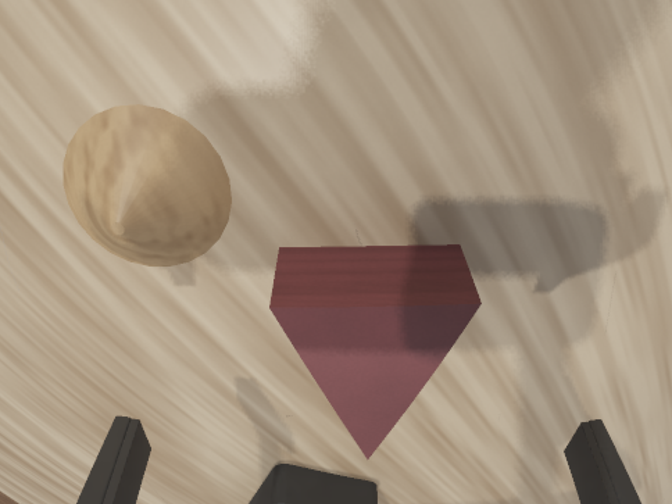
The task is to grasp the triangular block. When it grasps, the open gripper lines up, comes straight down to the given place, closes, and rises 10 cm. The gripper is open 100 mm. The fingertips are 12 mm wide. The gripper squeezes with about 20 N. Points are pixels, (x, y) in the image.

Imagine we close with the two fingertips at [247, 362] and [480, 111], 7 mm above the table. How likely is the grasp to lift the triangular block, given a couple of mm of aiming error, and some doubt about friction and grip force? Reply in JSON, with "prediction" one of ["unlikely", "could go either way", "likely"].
{"prediction": "could go either way"}
